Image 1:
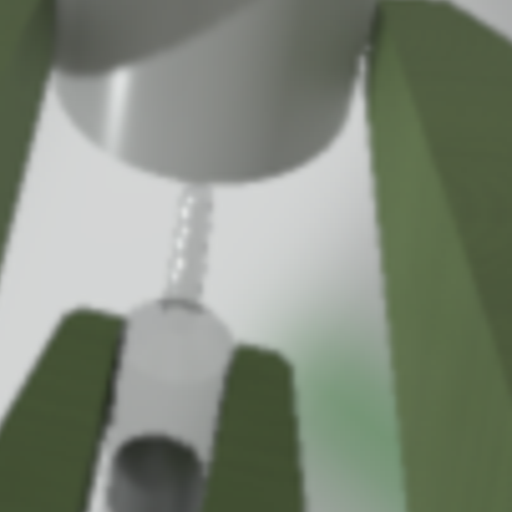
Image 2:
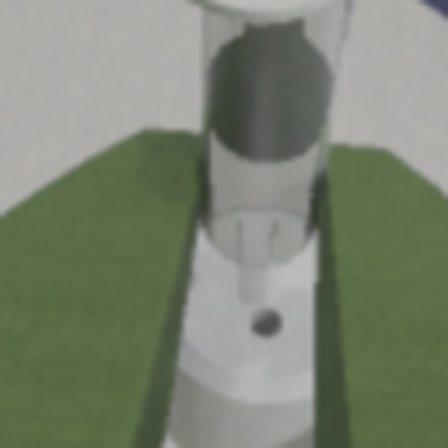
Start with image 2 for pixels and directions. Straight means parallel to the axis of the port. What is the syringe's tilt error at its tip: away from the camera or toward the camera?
The tip is off by 7° away from the camera.
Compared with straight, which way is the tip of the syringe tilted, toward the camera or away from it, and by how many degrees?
Away from the camera, 7°
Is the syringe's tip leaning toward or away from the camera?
It's leaning away from the camera.
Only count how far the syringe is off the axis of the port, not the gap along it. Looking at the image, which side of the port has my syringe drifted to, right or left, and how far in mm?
Left, 2.3 mm
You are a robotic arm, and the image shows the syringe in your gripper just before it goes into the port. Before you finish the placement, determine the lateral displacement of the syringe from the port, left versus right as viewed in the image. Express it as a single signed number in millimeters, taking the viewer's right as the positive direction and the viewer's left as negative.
-2.3 mm
